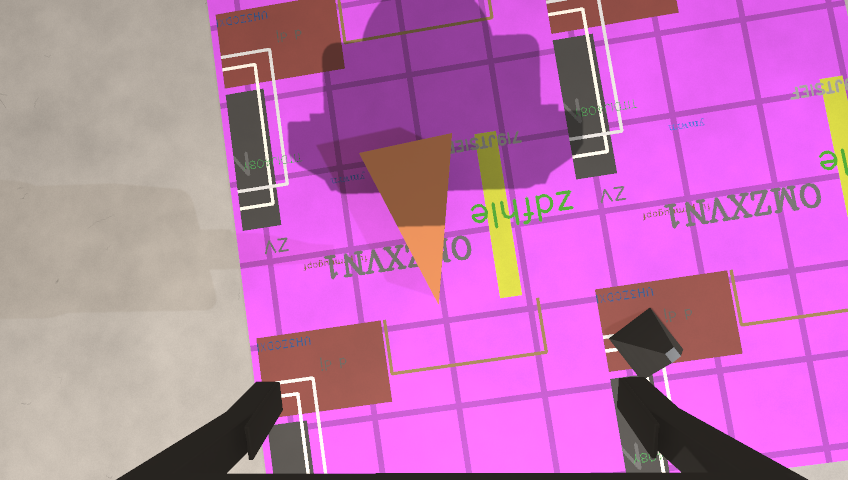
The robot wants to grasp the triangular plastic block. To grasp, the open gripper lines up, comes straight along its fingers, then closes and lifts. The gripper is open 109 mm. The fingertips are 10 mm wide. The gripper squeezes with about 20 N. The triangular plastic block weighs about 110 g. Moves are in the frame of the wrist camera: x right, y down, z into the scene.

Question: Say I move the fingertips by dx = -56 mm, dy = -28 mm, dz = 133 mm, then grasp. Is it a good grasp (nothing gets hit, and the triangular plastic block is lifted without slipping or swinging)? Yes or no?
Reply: No
